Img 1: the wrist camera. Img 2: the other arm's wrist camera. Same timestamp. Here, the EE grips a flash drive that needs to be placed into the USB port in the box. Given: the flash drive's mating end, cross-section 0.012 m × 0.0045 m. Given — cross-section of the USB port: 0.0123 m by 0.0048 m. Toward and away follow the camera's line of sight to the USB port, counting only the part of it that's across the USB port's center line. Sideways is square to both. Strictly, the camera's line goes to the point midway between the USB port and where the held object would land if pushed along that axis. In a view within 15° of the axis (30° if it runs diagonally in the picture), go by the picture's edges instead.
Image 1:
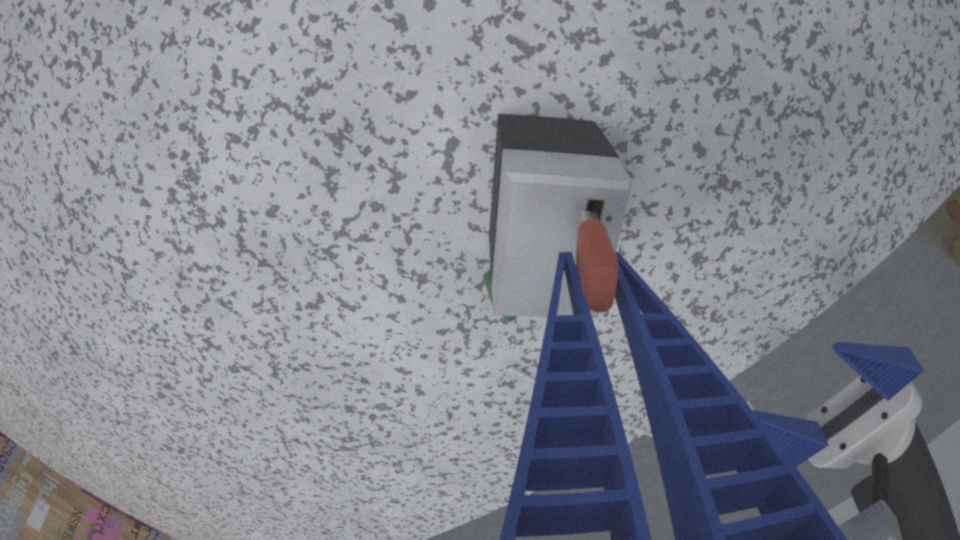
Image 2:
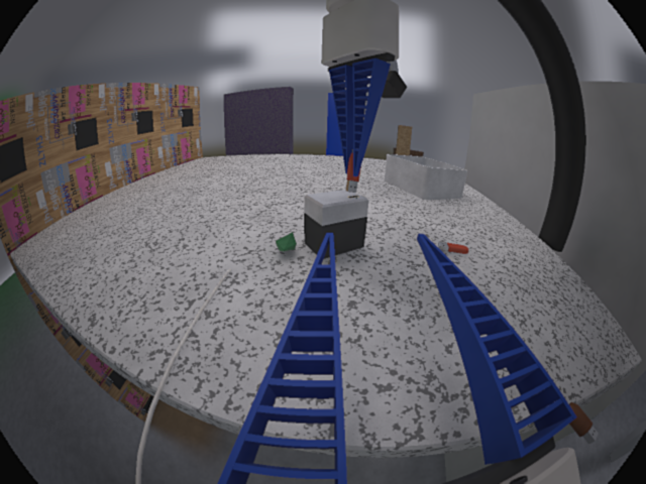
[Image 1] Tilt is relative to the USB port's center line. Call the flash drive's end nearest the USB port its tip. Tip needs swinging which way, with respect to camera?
Toward the camera.
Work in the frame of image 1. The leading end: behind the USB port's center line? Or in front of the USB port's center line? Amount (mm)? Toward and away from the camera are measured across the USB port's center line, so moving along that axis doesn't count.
0.5 mm behind
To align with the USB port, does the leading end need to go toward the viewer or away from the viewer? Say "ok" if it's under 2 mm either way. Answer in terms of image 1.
ok
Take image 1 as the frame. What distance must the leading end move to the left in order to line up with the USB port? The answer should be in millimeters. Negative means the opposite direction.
-3.2
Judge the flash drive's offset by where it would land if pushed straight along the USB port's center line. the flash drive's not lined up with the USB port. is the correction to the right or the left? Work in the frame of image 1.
to the right
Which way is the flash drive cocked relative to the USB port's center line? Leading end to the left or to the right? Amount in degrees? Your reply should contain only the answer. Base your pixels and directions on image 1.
1° right
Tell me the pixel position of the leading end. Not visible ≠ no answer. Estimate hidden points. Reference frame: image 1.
[586, 230]
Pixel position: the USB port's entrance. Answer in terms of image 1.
[593, 217]
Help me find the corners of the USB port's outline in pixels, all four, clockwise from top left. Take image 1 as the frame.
[589, 199], [603, 200], [596, 234], [582, 233]
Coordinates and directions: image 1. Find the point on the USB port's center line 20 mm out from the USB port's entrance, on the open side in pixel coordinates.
[607, 253]
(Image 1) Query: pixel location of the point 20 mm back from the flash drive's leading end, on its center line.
[593, 254]
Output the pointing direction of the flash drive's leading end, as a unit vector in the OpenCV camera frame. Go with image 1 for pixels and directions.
[0.13, -0.40, 0.91]
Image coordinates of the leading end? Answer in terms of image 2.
[350, 192]
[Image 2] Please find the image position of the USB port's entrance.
[353, 196]
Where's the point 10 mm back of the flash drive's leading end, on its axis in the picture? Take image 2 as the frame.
[352, 182]
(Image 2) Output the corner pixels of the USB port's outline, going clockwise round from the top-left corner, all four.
[347, 196], [356, 195], [359, 196], [350, 198]
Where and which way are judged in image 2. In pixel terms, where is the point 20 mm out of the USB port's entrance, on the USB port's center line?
[354, 178]
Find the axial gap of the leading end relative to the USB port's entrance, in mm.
4.7
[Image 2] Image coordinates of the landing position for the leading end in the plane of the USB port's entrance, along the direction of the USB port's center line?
[350, 196]
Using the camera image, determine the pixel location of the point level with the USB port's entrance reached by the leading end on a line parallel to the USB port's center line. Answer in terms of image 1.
[583, 222]
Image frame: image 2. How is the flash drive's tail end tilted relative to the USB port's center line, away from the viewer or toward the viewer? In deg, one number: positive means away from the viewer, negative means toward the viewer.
14
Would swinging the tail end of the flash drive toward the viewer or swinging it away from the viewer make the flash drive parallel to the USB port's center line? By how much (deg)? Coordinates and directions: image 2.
14° toward
